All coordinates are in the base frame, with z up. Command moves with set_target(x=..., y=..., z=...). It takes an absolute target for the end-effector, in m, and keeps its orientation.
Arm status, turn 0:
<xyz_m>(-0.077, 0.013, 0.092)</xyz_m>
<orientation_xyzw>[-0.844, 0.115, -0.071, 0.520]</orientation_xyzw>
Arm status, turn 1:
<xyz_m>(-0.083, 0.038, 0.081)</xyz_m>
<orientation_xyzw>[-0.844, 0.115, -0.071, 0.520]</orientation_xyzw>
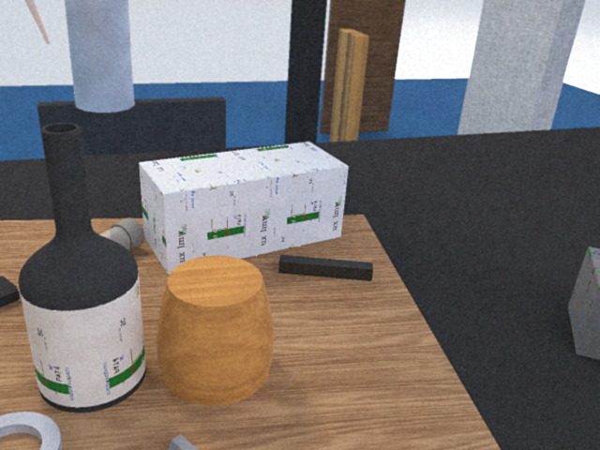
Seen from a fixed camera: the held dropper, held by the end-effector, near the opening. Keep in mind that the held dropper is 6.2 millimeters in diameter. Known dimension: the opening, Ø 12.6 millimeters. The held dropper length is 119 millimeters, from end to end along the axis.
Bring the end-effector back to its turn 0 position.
set_target(x=-0.077, y=0.013, z=0.092)
